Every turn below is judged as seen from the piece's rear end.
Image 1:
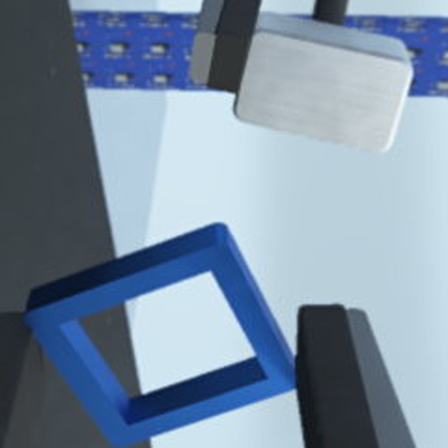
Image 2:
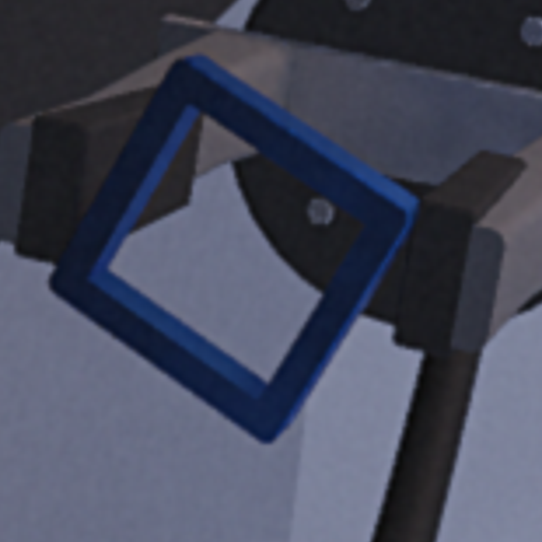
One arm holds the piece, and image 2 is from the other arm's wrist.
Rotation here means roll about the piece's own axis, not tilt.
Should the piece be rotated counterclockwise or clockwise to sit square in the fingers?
clockwise

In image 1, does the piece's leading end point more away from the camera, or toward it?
away
